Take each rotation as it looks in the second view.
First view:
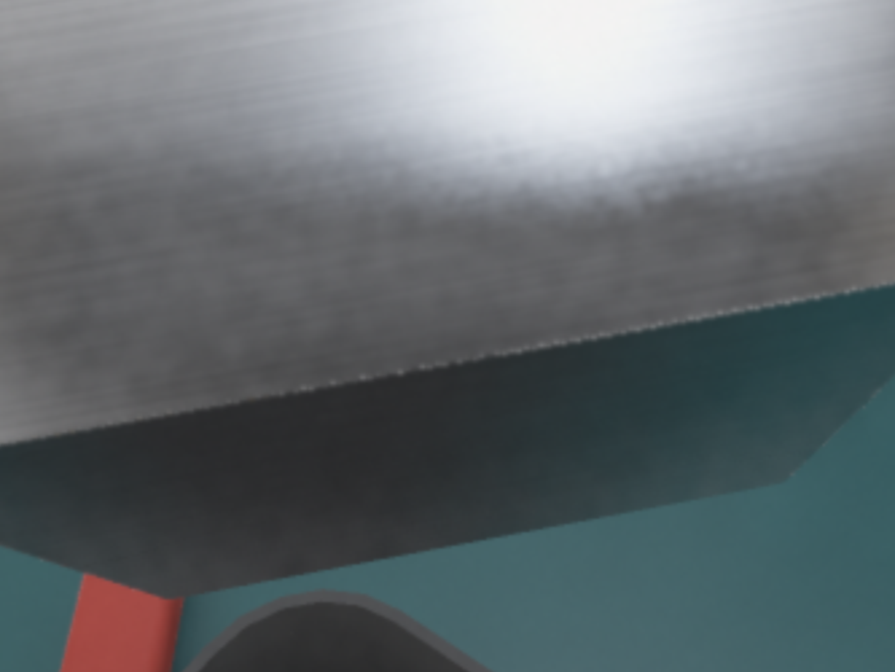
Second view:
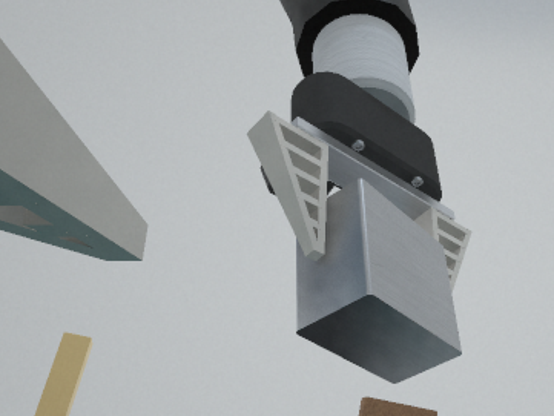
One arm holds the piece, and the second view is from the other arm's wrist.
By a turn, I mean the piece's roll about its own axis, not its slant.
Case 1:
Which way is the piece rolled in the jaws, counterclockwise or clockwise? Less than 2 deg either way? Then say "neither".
clockwise
